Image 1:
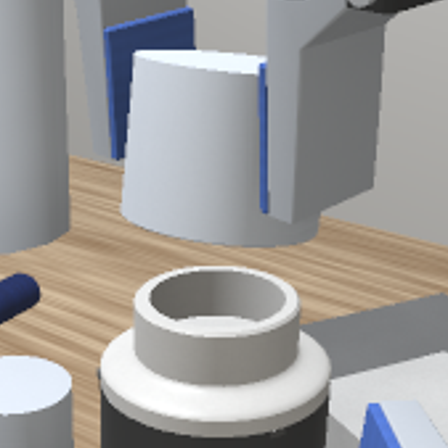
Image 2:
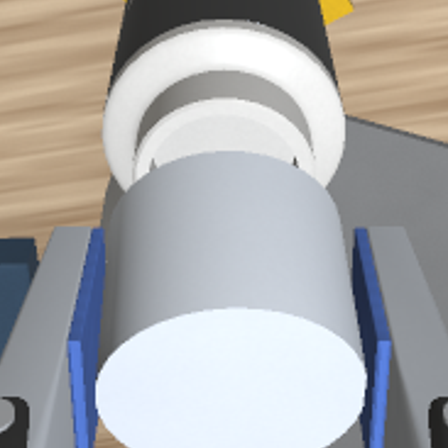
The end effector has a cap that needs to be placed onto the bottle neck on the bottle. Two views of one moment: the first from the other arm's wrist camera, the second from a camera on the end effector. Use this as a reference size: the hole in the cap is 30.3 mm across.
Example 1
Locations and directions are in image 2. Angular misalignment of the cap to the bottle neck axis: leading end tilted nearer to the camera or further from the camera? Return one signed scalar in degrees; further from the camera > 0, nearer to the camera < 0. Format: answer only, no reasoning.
-9
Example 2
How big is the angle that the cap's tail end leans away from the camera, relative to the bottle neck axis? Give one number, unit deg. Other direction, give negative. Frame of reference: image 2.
9
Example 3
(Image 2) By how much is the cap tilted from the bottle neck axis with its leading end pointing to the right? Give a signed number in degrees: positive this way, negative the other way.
-1
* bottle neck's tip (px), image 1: (217, 296)
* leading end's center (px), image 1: (219, 221)
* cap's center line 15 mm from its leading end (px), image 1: (228, 134)
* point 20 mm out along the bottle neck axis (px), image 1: (219, 188)
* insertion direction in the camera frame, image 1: [0.05, 0.94, 0.34]
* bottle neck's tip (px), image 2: (224, 179)
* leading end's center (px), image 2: (224, 235)
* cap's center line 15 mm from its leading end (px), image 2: (228, 318)
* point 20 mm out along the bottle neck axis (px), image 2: (224, 260)
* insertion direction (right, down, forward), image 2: [-0.01, -0.45, 0.89]
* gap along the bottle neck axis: 14.1 mm
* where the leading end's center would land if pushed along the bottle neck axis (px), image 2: (224, 180)
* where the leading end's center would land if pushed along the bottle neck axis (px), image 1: (218, 296)
